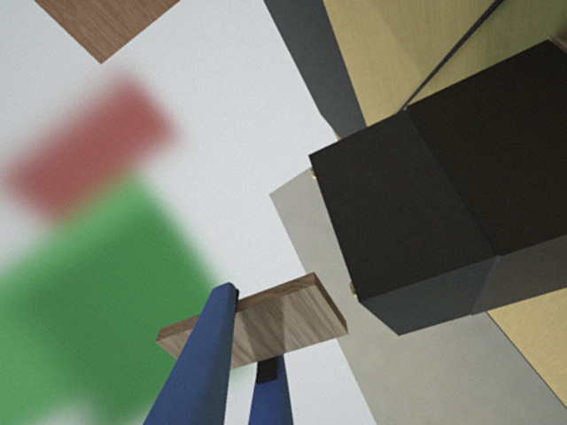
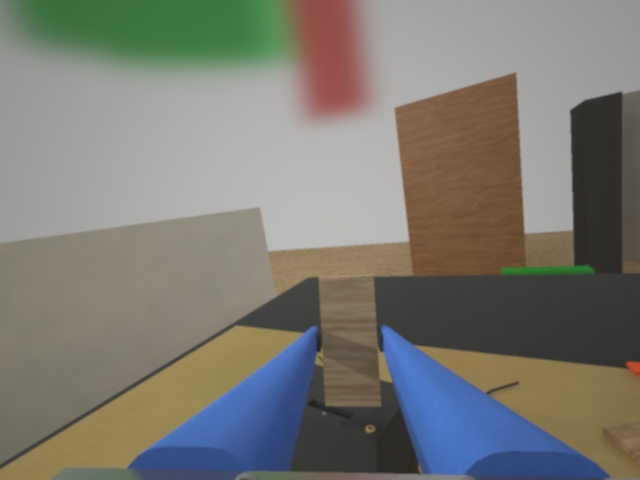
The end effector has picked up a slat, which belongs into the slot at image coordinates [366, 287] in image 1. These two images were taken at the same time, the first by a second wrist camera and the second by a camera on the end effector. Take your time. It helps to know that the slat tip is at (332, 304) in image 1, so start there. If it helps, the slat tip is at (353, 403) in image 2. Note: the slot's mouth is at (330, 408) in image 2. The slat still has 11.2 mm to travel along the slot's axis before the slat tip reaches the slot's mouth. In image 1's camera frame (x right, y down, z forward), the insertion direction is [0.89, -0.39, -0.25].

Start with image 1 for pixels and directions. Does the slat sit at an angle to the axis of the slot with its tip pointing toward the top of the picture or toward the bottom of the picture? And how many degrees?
0°
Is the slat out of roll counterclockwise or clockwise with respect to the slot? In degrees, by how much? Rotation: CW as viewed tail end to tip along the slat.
Counterclockwise, 27°
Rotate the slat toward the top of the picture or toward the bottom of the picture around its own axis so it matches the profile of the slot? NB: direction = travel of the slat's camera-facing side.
Down
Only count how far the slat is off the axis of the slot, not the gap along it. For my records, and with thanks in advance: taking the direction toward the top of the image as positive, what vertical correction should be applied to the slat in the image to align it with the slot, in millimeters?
+1.9 mm
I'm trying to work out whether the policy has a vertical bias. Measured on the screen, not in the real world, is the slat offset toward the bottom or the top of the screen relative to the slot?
Bottom
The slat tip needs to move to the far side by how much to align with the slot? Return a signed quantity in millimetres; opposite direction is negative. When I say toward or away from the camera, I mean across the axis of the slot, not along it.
20.7
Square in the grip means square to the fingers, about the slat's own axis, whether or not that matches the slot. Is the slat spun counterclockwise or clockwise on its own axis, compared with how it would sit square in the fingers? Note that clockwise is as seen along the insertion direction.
Clockwise
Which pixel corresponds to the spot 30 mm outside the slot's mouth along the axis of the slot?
(299, 309)
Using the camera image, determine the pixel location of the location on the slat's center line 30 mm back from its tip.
(259, 328)
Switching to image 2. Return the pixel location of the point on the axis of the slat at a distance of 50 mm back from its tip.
(347, 308)
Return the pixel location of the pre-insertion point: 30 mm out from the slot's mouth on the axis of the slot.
(328, 356)
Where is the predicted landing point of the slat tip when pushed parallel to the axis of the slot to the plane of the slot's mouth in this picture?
(354, 424)
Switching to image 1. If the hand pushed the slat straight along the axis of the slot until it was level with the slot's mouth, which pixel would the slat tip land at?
(362, 294)
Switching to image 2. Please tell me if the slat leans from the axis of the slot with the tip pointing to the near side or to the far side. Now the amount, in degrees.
Near side, 1°
